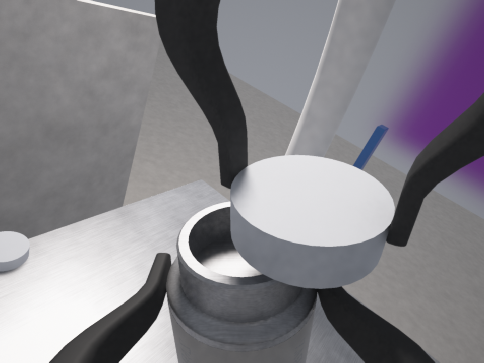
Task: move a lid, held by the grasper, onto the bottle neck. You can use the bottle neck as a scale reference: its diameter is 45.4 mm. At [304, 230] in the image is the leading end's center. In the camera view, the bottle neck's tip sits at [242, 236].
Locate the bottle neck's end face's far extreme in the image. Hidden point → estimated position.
[248, 201]

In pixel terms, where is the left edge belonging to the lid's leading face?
[231, 224]

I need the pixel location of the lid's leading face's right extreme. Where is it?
[379, 236]

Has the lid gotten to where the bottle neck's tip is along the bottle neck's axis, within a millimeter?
no

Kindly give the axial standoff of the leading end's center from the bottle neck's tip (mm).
3.8 mm

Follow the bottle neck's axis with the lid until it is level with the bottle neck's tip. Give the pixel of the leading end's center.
[303, 239]

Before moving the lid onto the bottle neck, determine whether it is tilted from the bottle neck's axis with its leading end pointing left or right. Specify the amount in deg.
left, 1°

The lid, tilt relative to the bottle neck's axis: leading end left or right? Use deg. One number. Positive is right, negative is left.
-1

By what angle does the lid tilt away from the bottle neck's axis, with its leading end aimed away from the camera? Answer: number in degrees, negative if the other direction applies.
+1

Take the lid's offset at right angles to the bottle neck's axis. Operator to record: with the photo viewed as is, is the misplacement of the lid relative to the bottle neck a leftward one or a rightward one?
Rightward

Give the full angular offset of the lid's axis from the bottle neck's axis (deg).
1°
